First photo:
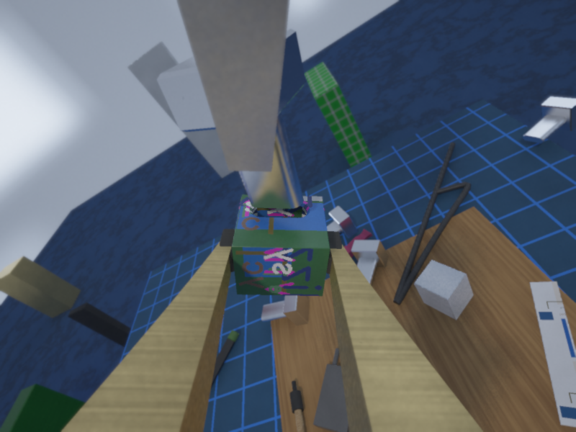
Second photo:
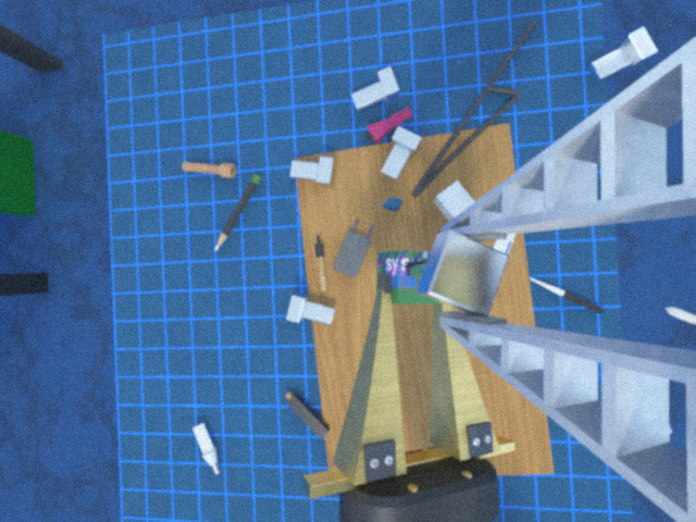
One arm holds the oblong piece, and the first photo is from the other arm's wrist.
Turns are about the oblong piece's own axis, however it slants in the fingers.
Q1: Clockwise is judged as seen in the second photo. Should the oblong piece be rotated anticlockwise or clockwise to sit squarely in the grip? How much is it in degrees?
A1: 20.0° anticlockwise

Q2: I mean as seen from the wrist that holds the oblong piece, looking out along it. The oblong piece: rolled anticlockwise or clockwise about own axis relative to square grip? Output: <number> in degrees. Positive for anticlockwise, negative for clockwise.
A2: -20.0

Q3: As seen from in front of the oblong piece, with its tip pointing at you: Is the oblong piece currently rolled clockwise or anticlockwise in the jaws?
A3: Anticlockwise

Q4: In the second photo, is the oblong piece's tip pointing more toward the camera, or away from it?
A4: Away
